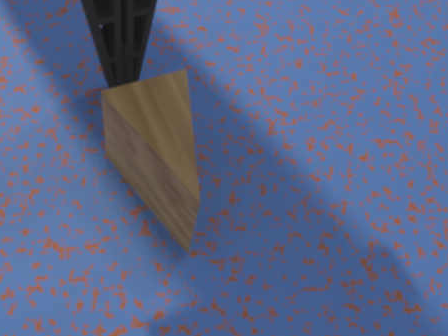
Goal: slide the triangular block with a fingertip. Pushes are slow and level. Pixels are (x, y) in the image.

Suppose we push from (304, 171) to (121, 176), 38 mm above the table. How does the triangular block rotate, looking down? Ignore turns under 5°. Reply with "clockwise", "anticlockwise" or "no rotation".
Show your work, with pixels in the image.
In the image, it goes mostly left.
The center of mass is at (158, 151). Projected to the push's height, it's at (160, 126).
The push's line passes below the center of mass.
Pushing left, below the center of mass, turns it clockwise.
Answer: clockwise
